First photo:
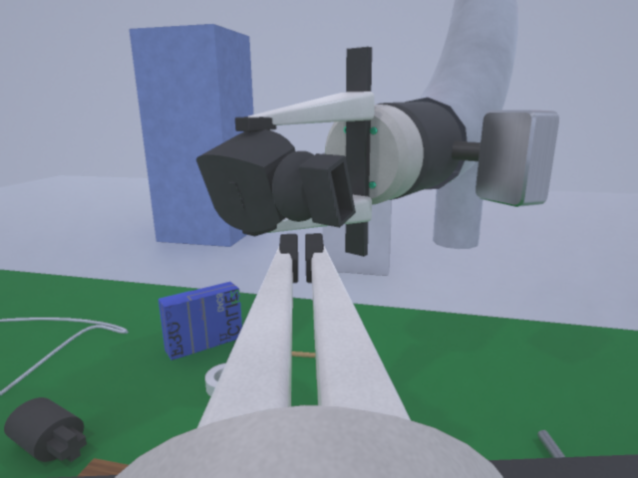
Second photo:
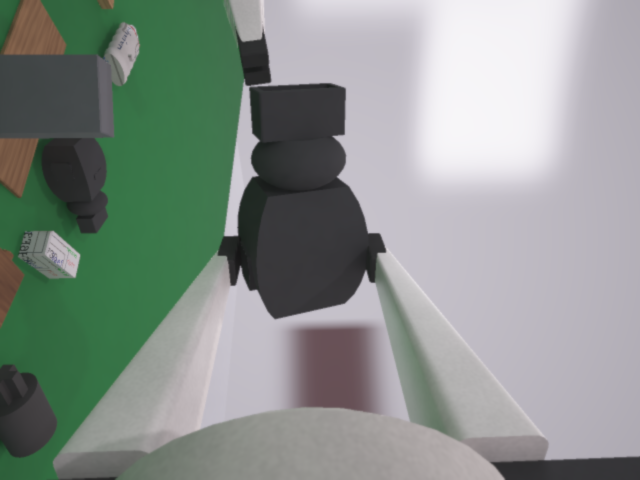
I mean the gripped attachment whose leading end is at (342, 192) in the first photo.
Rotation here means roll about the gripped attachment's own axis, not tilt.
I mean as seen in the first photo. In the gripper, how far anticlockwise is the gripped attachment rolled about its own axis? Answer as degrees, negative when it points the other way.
18.5
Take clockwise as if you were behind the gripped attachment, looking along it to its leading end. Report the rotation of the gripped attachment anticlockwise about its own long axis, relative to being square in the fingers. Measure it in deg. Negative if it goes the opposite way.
-18.5
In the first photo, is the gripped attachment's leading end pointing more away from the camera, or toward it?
toward
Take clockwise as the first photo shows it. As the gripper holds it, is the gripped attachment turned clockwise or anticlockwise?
anticlockwise
